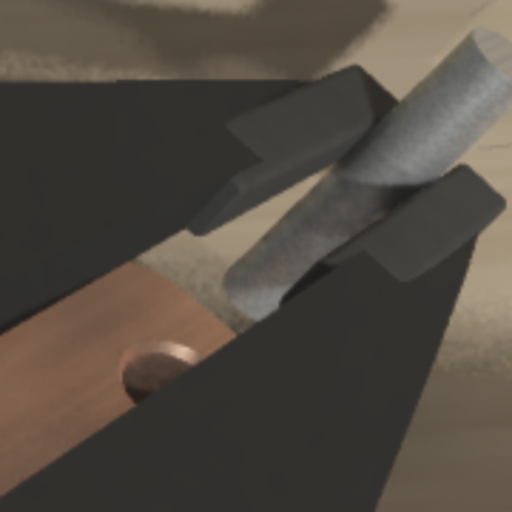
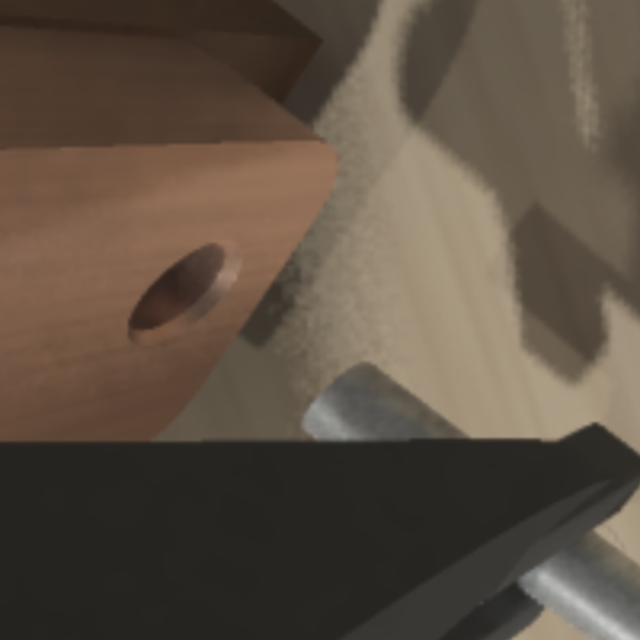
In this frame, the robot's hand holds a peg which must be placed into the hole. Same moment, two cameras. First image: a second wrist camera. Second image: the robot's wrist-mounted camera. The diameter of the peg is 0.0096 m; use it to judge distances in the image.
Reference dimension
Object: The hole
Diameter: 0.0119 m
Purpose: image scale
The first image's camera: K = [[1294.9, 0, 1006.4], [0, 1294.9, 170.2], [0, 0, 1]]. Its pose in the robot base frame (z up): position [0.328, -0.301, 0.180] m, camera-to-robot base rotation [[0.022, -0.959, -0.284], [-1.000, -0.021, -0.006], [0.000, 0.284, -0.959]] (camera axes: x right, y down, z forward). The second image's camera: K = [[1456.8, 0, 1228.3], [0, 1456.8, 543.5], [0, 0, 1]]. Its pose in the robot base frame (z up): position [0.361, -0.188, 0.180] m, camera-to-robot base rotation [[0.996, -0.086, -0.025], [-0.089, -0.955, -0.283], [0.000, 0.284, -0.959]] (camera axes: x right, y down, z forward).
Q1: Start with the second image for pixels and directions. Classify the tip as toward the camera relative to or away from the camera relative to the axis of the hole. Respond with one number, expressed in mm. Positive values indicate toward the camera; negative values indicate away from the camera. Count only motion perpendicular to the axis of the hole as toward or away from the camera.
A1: -0.5
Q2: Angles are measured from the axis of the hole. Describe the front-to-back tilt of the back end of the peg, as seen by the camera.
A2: Leaning away from the camera
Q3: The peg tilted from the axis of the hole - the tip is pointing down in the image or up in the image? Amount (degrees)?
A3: 0.0 deg
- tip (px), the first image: (259, 294)
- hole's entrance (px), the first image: (175, 383)
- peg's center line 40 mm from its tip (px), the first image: (473, 87)
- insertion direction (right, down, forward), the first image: [-0.73, 0.65, 0.19]
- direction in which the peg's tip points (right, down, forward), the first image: [-0.75, 0.65, 0.16]
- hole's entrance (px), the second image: (186, 293)
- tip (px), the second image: (337, 395)
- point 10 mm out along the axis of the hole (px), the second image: (271, 356)
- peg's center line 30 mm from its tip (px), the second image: (574, 571)
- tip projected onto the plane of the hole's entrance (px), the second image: (194, 288)
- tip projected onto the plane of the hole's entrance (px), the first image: (177, 378)
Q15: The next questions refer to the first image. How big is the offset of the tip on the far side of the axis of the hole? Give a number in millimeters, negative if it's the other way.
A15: 0.9
